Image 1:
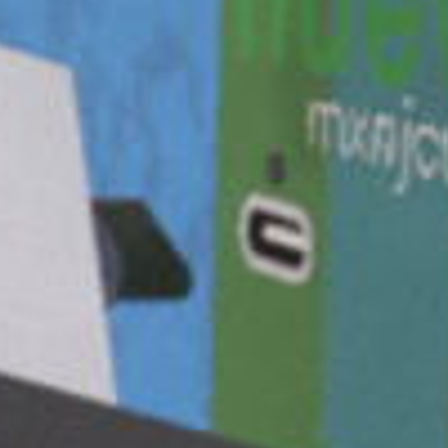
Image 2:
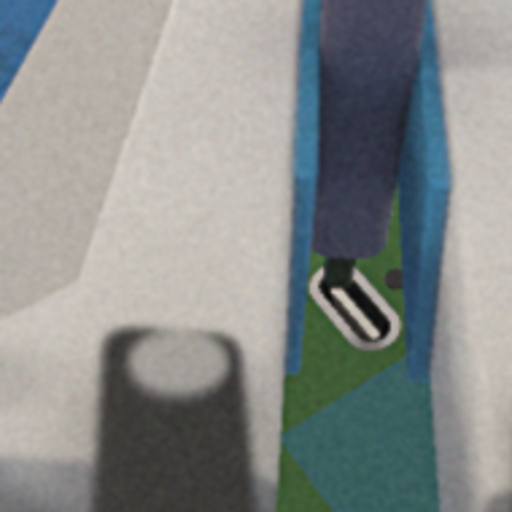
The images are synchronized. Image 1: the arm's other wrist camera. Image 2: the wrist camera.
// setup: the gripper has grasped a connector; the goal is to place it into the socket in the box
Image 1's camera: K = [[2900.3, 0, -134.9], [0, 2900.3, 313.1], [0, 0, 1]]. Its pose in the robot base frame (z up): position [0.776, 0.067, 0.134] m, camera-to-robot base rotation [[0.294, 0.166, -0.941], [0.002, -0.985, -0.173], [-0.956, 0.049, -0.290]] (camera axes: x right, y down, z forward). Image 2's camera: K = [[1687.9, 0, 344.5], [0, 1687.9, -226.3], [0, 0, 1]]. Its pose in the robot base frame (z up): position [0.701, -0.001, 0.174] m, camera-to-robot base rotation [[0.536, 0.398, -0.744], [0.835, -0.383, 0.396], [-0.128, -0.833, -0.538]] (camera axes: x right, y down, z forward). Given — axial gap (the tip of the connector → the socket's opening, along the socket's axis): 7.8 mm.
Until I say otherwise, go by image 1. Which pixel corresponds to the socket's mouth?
[276, 238]
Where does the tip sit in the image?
[161, 248]
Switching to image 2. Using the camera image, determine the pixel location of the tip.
[339, 246]
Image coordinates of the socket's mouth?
[354, 306]
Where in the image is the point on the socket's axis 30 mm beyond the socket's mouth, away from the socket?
[305, 47]
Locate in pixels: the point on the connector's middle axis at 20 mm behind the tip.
[358, 108]
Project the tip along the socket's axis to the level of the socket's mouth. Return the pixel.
[351, 307]
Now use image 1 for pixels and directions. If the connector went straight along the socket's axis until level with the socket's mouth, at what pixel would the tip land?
[276, 243]
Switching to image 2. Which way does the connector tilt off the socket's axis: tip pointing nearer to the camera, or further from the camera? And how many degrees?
13° further
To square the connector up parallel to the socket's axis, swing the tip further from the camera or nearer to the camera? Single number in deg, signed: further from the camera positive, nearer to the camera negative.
-13
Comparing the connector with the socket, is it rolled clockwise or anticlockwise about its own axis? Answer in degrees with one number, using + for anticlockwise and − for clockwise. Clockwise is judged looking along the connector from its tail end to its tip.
-35
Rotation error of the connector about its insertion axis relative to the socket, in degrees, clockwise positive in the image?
+35
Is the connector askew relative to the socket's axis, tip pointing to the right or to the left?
Left
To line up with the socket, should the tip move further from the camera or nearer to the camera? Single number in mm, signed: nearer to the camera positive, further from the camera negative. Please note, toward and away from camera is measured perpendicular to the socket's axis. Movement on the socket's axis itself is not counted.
0
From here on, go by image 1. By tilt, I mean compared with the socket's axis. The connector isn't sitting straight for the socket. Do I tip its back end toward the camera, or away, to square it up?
Away
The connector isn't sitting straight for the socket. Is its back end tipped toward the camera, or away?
Toward
